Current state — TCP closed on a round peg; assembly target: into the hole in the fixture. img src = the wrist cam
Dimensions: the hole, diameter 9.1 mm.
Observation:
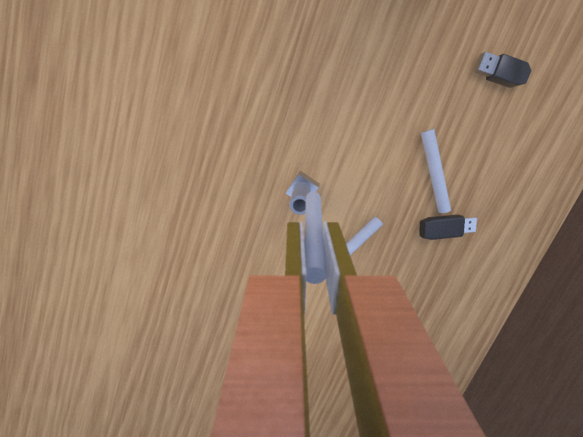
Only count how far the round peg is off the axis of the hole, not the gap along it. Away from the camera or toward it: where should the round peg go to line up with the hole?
Away from it

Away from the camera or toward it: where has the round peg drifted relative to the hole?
Toward it

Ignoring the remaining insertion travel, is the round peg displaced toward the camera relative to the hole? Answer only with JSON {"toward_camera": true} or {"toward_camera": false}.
{"toward_camera": true}

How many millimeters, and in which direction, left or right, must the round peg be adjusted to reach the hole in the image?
8.0 mm, left

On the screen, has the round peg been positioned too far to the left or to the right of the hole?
It has been positioned too far to the right.

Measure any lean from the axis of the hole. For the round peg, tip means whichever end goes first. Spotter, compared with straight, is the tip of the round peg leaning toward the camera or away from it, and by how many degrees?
Toward the camera, 6°

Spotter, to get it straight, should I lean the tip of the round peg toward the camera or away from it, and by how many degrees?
Away from the camera, 6°
